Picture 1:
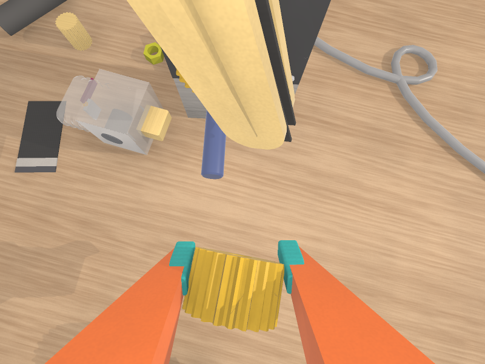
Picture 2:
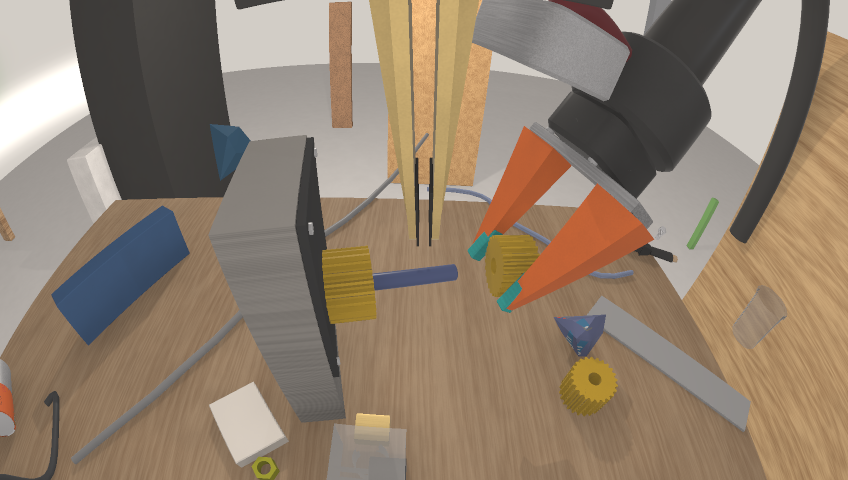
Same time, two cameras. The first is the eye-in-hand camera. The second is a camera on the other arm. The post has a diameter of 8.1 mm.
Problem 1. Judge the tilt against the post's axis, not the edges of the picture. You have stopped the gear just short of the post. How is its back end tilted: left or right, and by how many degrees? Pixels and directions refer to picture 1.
Left, 8°
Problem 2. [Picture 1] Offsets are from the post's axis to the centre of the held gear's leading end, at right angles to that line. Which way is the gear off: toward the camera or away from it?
Away from the camera, 10.7 mm.
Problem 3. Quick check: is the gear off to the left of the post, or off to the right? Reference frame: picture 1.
It's off to the right.
